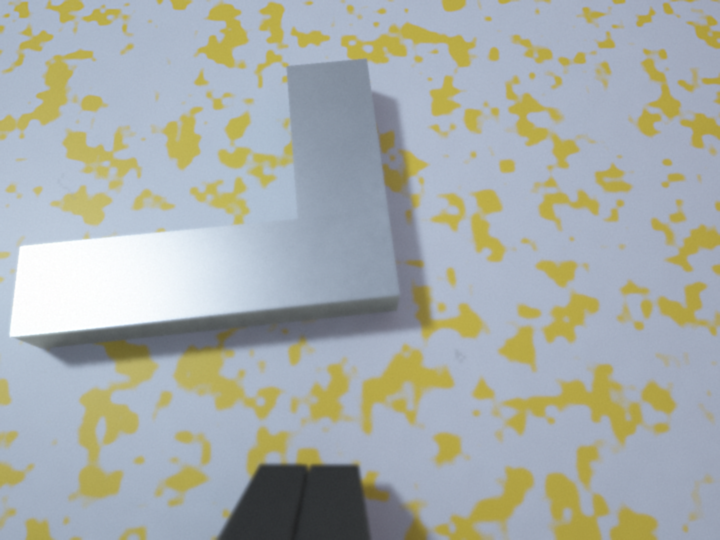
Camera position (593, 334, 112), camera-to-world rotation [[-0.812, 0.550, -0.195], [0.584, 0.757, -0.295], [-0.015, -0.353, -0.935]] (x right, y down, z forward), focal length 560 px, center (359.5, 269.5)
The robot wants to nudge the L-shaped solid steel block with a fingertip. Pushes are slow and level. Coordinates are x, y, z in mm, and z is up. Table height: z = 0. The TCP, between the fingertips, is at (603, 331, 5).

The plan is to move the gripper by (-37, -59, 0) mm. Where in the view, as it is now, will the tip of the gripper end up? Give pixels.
(297, 162)

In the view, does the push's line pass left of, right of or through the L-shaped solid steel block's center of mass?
Right of it

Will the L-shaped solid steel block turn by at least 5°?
Yes.
